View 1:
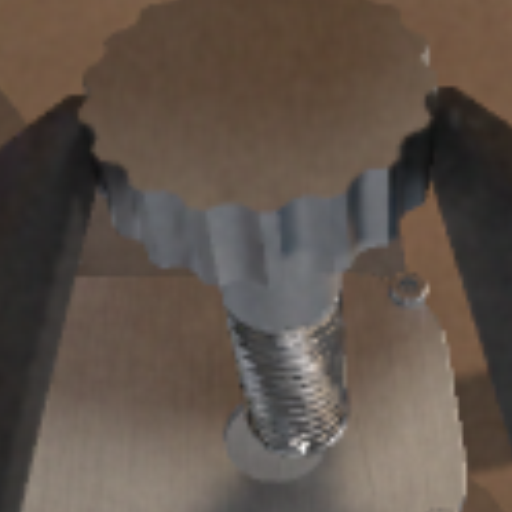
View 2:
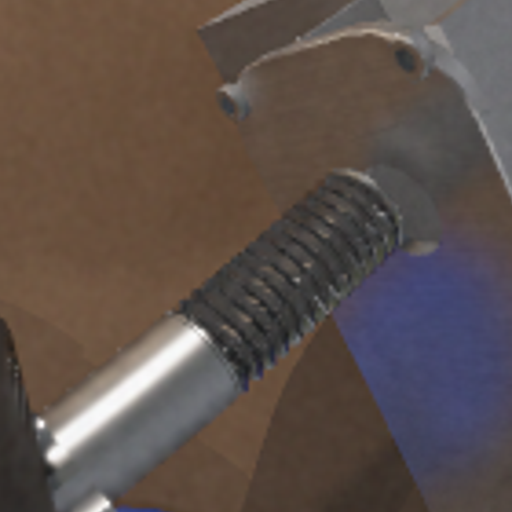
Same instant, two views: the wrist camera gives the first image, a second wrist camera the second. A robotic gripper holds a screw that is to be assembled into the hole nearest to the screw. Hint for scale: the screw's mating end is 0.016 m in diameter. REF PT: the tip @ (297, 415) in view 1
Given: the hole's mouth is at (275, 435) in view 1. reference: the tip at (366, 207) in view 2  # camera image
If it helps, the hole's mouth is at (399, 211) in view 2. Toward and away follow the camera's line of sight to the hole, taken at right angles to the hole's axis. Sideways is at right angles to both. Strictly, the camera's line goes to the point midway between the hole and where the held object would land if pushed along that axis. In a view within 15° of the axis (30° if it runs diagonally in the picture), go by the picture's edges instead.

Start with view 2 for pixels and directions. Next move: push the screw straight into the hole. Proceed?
No. Tilt the screw's rear end 2° up in the image and 4° toward the camera, pivoting on its tip. Shift the screw 3.7 mm down in the image. Then slide it straight in.
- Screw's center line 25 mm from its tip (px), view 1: (286, 325)
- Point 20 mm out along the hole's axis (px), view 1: (274, 373)
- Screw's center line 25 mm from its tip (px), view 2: (250, 314)
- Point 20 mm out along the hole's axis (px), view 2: (311, 288)
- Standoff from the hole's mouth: 4.2 mm
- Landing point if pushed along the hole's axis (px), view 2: (384, 192)
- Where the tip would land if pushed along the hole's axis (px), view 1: (297, 427)
